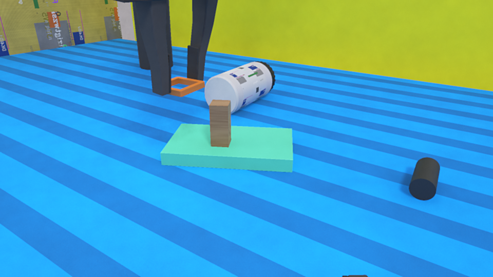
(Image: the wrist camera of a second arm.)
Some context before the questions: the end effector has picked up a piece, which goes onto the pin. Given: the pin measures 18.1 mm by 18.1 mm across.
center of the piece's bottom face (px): (179, 89)
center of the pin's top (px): (220, 102)
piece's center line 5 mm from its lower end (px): (179, 83)
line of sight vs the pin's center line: 71°
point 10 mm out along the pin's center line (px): (219, 92)
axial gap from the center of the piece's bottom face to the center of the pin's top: 22.3 mm
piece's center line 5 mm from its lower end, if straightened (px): (179, 83)

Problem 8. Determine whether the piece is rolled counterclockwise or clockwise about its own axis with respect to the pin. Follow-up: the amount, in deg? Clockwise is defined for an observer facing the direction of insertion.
clockwise, 26°

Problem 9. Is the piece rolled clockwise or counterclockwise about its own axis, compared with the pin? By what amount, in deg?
clockwise, 26°

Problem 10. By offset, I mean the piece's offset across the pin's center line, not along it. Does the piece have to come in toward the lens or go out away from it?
out

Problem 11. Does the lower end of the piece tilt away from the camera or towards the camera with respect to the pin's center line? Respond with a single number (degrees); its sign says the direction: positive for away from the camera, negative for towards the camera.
1

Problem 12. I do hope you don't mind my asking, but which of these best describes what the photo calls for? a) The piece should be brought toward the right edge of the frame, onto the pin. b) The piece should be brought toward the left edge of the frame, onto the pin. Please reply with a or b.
a

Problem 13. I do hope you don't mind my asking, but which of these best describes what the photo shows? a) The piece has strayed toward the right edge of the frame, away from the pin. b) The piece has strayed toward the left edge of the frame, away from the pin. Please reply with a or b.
b
